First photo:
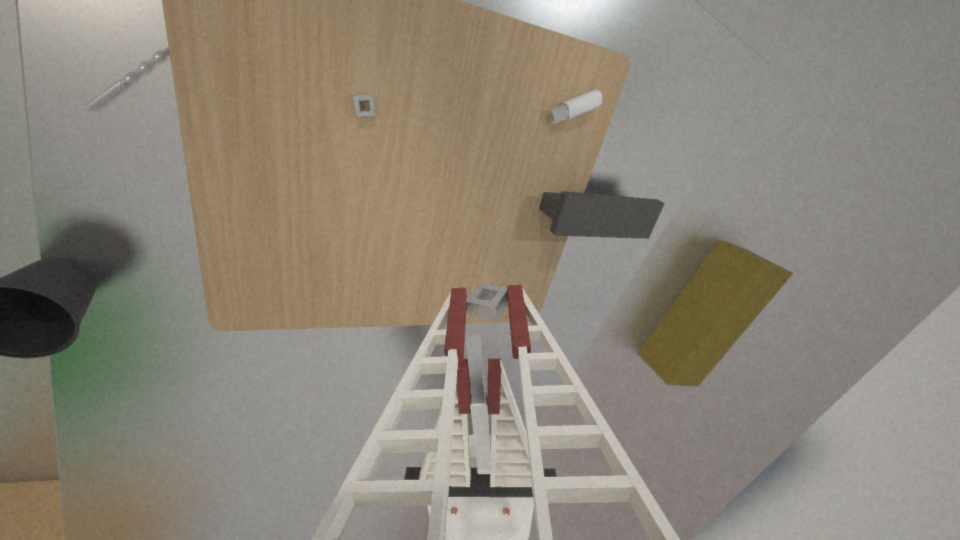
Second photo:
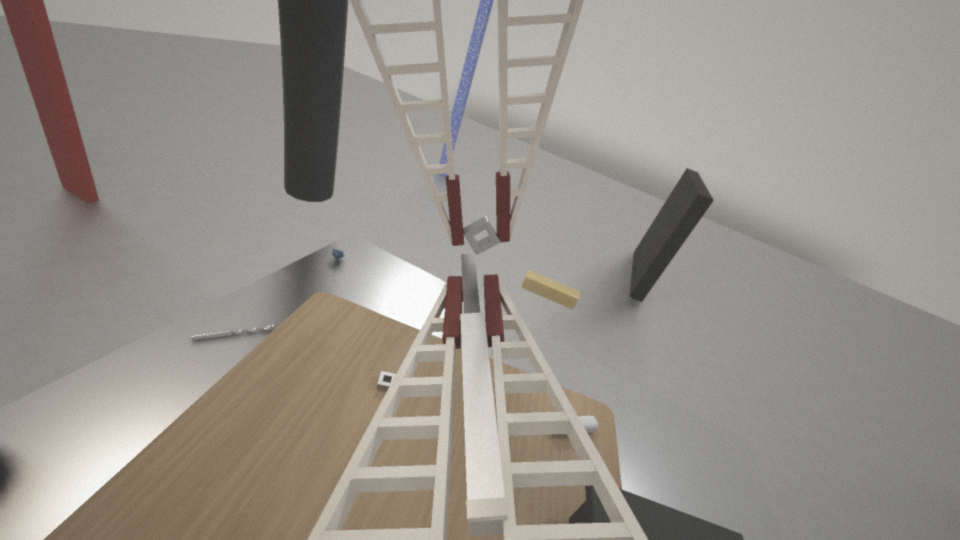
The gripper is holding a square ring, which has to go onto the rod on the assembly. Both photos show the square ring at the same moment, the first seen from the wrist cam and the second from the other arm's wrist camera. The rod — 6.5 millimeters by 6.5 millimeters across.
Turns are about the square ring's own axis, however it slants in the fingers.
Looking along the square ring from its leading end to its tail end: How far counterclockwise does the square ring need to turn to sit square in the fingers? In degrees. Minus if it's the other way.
-25
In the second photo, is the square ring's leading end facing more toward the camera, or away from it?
toward
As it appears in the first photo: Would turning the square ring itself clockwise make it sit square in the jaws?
no
